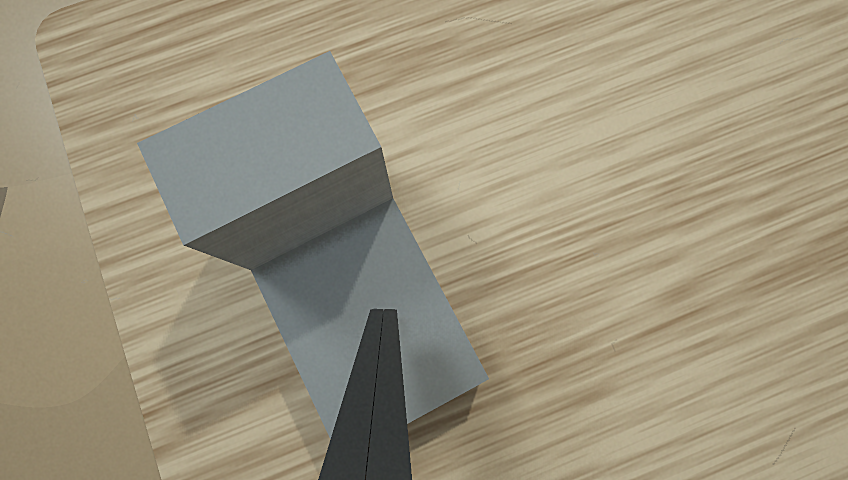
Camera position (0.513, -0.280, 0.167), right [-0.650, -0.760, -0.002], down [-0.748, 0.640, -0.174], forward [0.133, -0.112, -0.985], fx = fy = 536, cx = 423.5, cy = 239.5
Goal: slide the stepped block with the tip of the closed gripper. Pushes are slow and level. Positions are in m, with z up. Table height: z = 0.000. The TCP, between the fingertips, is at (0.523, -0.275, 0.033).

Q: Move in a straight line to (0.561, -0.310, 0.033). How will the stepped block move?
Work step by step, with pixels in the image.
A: The push goes from (384, 317) to (393, 118).
In the image, it goes mostly up.
The center of mass is at (326, 243). Projected to the push's height, it's at (317, 235).
The push's line passes right of the center of mass.
Pushing up, right of the center of mass, turns it counterclockwise.
Answer: It slides, and turns counterclockwise by about 15° (seen from above).

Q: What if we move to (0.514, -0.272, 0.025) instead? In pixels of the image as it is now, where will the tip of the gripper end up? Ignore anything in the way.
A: (400, 352)
